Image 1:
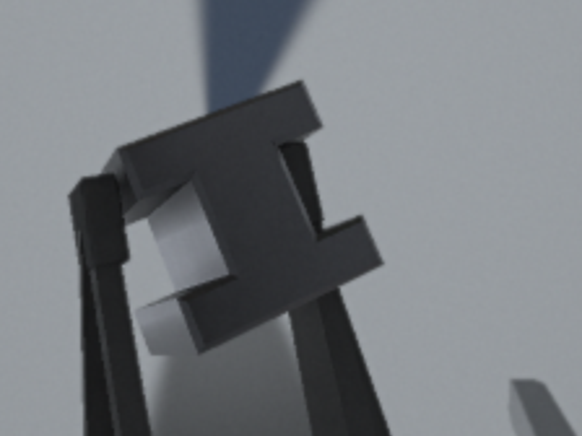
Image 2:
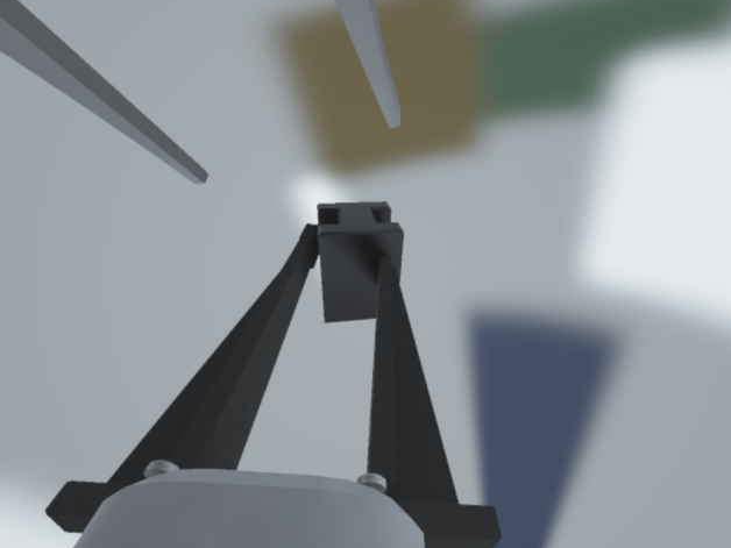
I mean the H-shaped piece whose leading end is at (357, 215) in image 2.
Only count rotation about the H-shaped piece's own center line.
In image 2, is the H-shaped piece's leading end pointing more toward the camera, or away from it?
toward
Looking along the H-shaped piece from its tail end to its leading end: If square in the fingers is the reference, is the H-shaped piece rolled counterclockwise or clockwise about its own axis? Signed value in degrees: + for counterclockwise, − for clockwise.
-12
